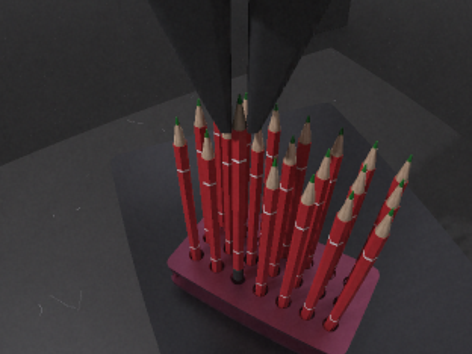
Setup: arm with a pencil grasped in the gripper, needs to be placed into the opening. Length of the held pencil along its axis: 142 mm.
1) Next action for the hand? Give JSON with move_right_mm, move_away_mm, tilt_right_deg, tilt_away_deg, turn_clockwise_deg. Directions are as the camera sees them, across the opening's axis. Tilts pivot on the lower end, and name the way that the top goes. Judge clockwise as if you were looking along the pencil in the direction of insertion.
{"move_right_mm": 0.0, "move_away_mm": 0.5, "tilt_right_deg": 0, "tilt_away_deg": 0, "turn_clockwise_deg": 0}
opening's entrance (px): (238, 277)
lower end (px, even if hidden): (238, 276)
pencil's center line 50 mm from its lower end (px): (238, 234)
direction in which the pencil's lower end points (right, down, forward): [-0.01, 0.74, 0.67]
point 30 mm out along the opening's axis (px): (238, 255)
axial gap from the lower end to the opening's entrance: 2.8 mm
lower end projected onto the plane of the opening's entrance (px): (238, 278)
